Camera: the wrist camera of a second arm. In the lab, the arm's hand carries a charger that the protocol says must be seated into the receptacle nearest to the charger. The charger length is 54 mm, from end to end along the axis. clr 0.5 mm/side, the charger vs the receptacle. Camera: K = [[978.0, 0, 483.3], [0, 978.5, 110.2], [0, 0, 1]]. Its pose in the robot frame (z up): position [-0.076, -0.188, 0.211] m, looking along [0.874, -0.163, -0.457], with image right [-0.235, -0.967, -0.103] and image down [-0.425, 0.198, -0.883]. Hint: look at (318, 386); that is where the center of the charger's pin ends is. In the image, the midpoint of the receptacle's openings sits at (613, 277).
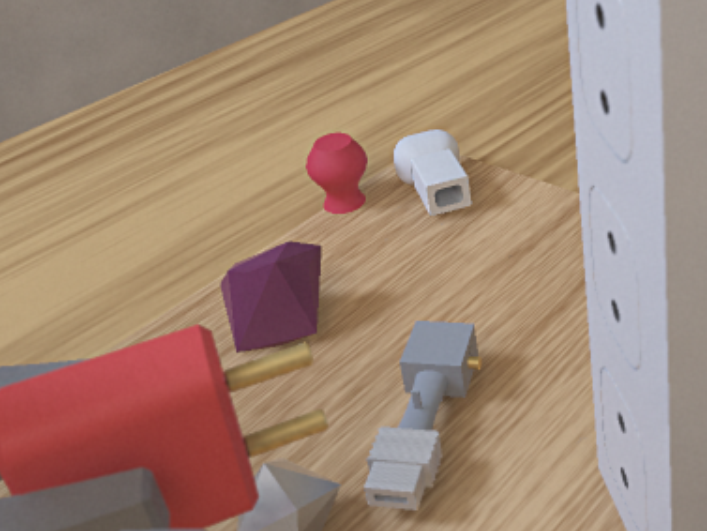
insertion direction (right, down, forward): [0.97, -0.20, 0.16]
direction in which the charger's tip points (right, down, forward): [0.92, -0.26, 0.29]
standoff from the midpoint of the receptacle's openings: 67.5 mm
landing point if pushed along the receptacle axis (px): (642, 307)

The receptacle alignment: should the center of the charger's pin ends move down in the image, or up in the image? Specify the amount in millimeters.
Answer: up, 7.5 mm

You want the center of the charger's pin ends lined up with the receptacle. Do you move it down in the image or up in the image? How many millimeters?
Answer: up, 7.5 mm

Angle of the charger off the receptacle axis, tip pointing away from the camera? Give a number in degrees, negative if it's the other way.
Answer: 7

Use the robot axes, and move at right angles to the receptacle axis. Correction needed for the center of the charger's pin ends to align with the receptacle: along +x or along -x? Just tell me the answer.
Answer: +x

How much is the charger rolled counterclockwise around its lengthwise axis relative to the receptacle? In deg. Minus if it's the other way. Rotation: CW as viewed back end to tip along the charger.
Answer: -7

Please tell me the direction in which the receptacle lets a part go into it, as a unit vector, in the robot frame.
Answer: [0.00, -1.00, 0.00]

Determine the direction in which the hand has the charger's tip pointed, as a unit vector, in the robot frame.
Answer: [0.15, -0.99, 0.00]

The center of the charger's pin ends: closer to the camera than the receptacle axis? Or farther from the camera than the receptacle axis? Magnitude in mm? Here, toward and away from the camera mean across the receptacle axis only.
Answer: closer, 16.5 mm

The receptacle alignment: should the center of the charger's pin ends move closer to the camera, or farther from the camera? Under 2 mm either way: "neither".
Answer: farther

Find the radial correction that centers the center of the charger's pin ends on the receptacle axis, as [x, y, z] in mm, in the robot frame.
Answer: [17.5, 0.0, -4.8]
